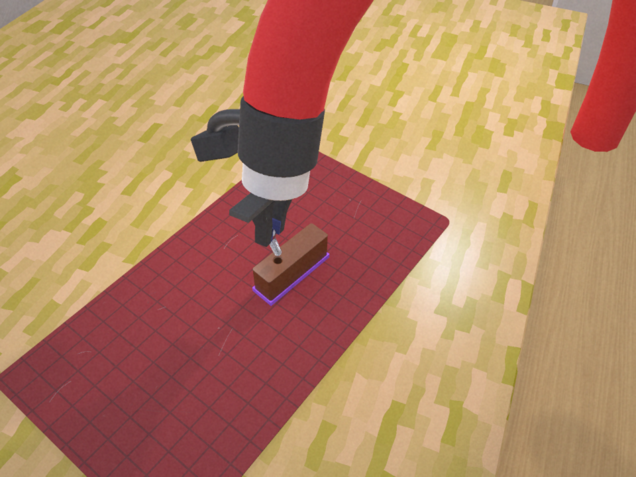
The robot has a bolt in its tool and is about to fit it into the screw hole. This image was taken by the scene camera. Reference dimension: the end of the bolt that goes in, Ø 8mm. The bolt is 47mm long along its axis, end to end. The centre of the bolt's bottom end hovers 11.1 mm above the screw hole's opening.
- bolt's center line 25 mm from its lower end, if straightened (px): (276, 236)
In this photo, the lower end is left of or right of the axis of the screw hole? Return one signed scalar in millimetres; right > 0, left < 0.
0.4
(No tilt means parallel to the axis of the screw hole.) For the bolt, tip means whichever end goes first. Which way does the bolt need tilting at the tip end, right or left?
Left
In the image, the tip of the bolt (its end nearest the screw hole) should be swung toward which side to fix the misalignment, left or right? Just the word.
left
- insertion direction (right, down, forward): [-0.01, 0.65, 0.76]
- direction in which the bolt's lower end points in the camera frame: [0.12, 0.42, 0.90]
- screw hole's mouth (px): (277, 260)
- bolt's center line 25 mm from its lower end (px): (272, 242)
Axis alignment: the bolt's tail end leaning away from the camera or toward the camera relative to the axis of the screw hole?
toward
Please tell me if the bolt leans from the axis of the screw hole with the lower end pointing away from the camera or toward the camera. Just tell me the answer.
away
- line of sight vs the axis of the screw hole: 38 degrees
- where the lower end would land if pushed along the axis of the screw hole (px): (278, 259)
